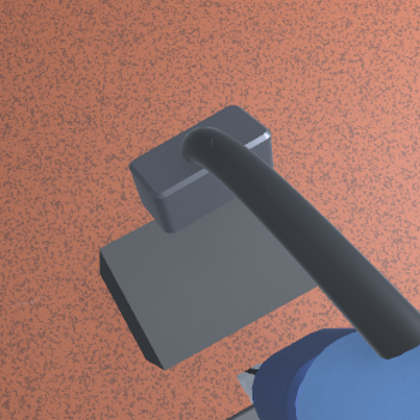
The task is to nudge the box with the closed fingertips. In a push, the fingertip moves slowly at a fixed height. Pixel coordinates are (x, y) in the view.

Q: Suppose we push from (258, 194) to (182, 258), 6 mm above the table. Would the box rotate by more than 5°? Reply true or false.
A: true
